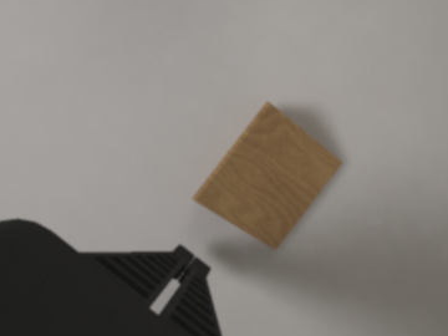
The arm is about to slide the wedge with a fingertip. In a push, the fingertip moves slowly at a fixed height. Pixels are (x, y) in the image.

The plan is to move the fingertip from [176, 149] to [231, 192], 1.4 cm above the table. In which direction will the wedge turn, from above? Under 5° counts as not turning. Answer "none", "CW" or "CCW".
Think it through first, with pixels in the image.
In the image, it goes mostly right.
The center of mass is at [262, 170].
The push's line passes below the center of mass.
Pushing right, below the center of mass, turns it counterclockwise.
Answer: CCW
